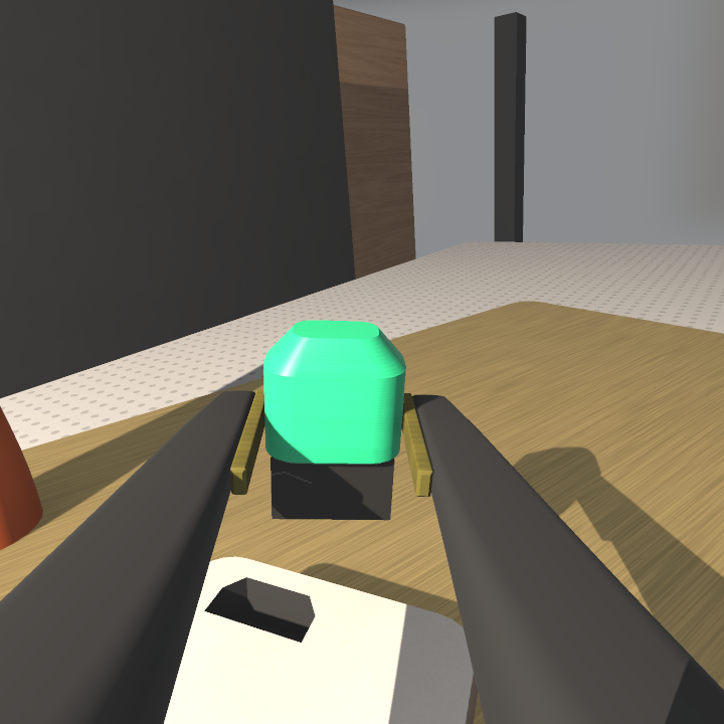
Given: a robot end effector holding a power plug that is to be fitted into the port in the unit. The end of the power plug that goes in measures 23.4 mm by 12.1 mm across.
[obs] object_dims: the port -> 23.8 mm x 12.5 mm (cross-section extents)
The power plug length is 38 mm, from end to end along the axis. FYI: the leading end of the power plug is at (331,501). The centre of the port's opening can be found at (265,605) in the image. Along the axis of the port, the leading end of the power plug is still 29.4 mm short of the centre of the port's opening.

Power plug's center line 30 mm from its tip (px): (335,368)
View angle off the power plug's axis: 54°
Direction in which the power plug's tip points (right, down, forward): [-0.04, 0.93, 0.36]
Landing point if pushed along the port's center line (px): (329,610)
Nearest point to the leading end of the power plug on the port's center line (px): (261,497)
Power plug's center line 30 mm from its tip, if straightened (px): (335,368)

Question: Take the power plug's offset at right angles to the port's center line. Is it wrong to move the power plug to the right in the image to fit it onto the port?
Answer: Yes

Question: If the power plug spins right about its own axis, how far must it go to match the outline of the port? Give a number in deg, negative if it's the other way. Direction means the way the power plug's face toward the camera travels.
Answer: -21

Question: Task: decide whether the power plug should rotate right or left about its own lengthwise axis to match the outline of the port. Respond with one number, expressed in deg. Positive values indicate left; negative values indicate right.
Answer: +21

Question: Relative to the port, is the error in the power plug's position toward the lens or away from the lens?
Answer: Toward the lens

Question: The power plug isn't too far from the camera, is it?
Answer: No, it isn't.
